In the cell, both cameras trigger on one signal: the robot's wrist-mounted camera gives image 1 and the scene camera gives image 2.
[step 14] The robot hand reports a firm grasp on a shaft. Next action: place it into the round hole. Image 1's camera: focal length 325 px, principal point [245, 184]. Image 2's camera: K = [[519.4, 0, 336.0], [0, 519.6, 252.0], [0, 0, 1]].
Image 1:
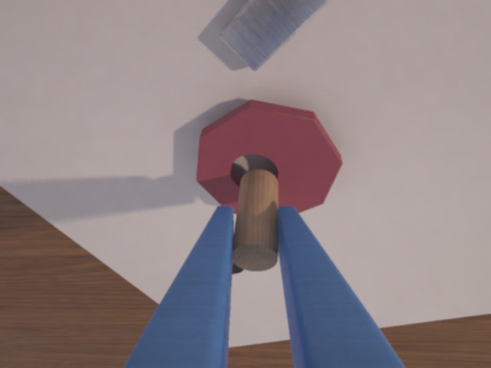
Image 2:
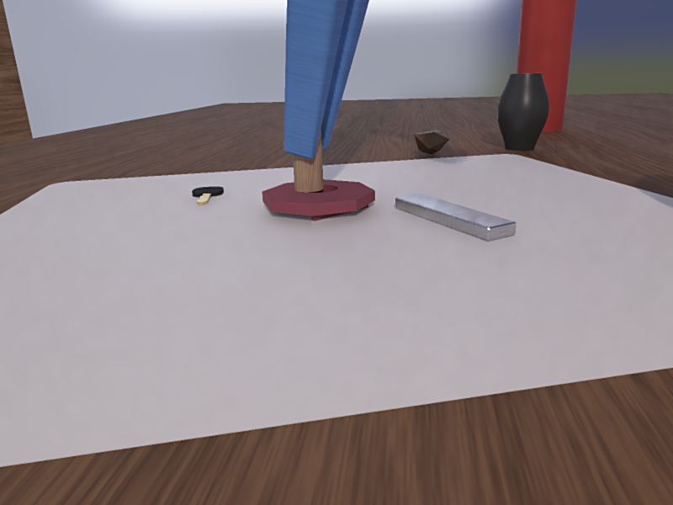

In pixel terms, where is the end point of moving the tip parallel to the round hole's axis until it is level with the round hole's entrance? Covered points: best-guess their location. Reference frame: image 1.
[259, 183]
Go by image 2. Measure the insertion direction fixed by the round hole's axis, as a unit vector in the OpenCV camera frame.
[0.03, 0.94, 0.33]
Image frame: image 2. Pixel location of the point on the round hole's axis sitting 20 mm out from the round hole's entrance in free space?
[318, 155]
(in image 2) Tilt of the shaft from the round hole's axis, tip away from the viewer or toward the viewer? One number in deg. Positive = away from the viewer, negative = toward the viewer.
+1
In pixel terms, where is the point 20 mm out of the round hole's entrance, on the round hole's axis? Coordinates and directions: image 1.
[250, 204]
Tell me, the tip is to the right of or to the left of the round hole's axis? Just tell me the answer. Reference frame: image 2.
left
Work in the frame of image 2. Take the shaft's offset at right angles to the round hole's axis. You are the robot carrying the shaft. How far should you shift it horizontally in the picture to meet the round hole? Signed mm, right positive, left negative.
+7 mm
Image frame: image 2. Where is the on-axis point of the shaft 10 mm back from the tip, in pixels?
[308, 172]
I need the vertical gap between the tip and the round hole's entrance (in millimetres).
0
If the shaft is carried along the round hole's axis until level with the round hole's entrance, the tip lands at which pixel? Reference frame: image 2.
[309, 189]
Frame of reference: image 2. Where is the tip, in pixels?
[309, 188]
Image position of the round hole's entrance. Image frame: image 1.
[253, 173]
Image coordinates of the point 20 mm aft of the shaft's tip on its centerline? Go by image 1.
[257, 215]
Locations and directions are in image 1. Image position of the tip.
[259, 183]
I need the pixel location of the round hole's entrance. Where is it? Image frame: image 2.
[319, 188]
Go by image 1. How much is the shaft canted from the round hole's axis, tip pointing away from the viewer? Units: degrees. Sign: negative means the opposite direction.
0
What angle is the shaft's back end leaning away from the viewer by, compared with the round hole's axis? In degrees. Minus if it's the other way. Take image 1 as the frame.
0
